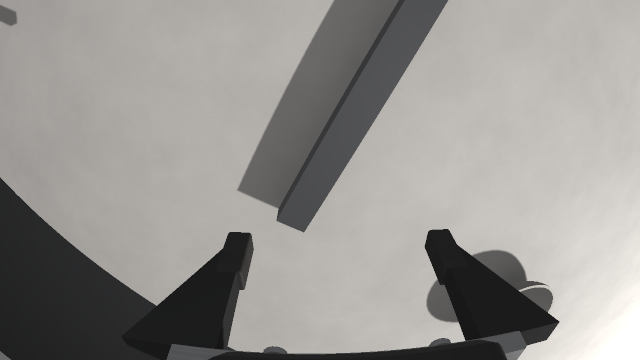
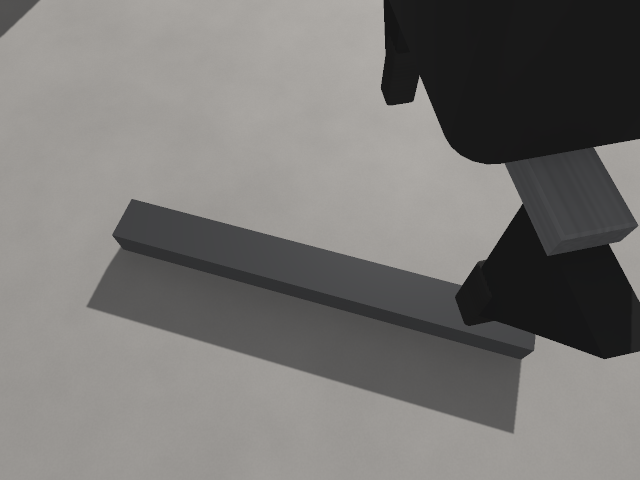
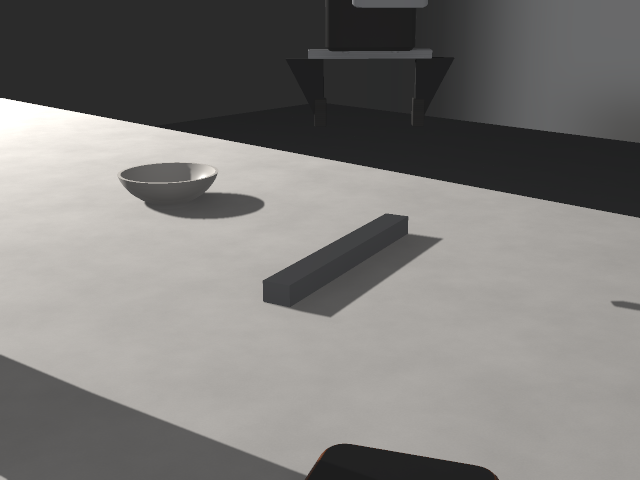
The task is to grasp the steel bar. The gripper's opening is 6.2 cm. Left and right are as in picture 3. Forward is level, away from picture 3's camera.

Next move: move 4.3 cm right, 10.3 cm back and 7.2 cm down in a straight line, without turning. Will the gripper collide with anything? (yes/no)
no
